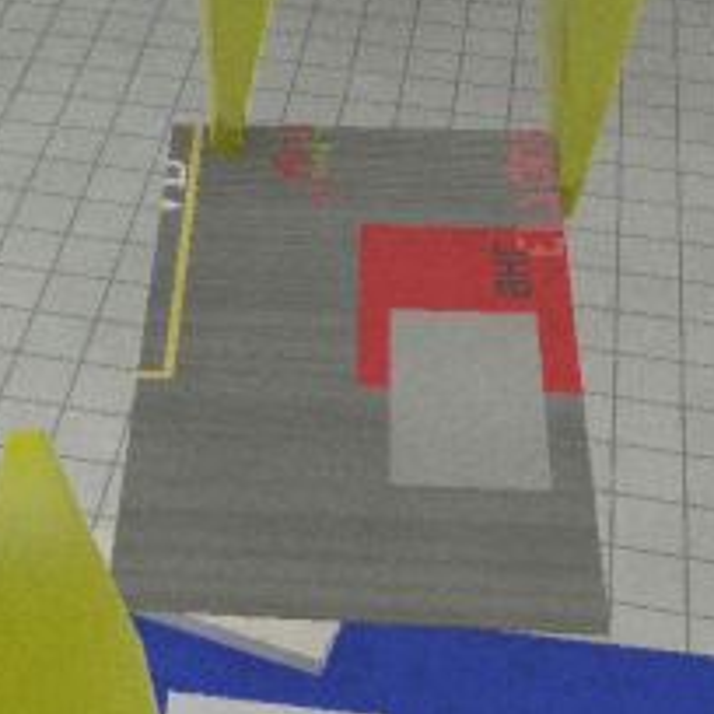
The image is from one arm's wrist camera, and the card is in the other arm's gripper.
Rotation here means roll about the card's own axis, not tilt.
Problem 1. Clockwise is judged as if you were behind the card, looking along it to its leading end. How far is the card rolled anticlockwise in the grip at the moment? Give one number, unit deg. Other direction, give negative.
-7
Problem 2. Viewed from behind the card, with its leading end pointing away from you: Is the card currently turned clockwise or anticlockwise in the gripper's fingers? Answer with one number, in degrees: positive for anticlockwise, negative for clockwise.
-7
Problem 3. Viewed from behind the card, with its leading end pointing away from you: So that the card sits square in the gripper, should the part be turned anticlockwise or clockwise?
anticlockwise
